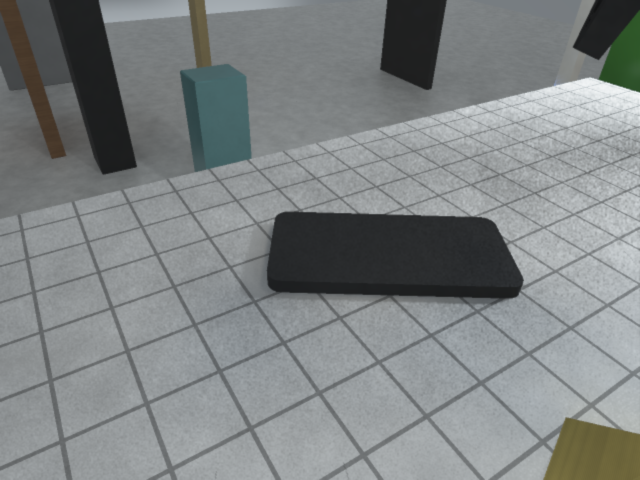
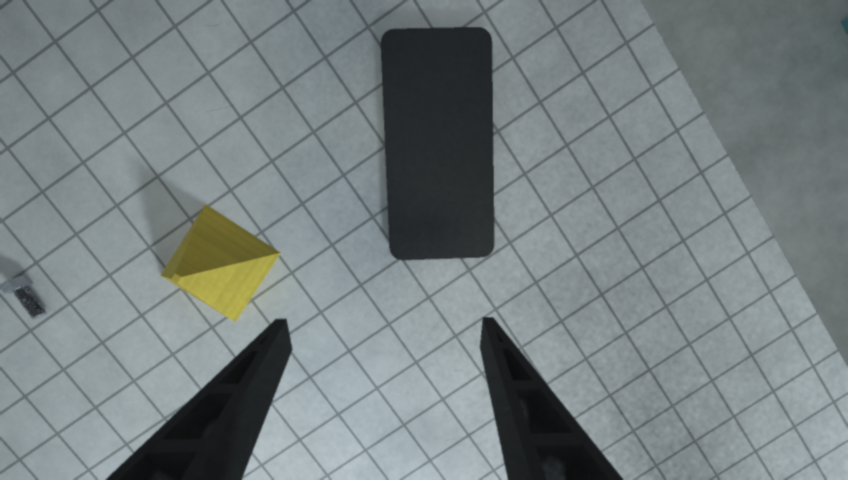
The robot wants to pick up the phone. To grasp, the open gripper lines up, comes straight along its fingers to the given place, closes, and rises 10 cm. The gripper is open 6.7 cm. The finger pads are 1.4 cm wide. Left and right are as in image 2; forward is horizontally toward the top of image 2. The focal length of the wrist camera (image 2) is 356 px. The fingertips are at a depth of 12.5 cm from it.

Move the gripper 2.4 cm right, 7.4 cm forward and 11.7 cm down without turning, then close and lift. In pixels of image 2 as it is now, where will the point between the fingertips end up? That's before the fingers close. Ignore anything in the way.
(435, 160)

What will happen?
A finger hits the phone on the way in.

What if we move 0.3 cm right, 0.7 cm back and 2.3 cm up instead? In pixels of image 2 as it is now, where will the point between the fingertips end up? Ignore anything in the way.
(389, 386)

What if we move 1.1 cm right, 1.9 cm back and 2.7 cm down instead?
(416, 352)
